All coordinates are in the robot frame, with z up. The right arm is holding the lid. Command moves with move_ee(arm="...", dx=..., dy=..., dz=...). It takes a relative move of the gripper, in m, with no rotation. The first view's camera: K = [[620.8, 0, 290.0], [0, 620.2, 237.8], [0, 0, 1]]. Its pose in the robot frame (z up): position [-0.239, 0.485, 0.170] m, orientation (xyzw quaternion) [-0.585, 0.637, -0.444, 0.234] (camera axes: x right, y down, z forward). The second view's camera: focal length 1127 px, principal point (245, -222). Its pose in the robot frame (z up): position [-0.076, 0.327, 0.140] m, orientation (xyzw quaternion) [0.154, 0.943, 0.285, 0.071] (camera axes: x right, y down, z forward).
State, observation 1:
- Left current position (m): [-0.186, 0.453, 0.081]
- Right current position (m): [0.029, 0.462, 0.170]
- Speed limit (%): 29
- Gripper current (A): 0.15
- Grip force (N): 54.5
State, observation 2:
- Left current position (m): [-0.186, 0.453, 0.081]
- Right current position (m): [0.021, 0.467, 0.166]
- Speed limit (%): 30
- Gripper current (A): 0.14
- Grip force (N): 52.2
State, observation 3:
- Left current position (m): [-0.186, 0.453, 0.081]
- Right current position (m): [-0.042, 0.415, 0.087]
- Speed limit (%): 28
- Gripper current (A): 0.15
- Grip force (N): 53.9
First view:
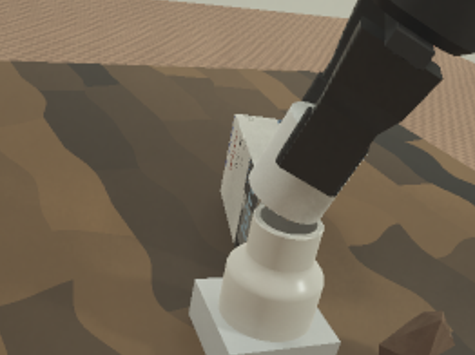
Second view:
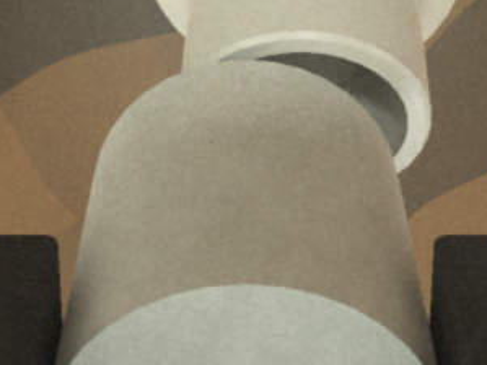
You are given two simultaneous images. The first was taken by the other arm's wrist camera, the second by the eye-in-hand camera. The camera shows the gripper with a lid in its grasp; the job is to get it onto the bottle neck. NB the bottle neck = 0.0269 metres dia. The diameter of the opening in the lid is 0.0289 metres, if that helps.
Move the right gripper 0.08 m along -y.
move_ee(arm="right", dx=0.000, dy=-0.080, dz=0.000)
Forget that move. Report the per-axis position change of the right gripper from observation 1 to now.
[-0.071, -0.047, -0.083]
